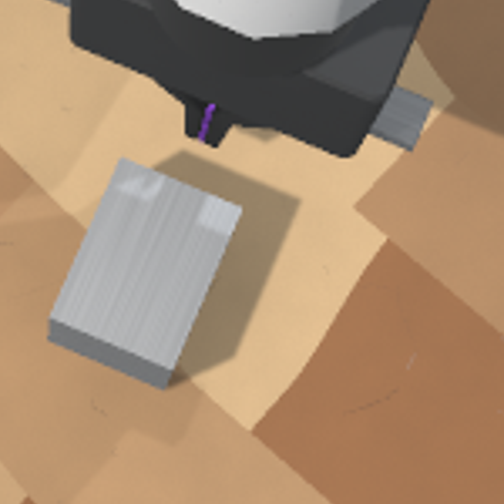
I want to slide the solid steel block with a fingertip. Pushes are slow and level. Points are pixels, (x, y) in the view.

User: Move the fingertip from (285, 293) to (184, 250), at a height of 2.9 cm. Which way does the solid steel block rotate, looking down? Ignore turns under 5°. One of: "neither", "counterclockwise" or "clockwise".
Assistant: counterclockwise

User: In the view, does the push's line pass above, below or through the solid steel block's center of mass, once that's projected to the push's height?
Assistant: Above it

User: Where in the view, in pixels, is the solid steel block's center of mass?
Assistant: (142, 276)

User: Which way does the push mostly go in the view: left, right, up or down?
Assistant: left
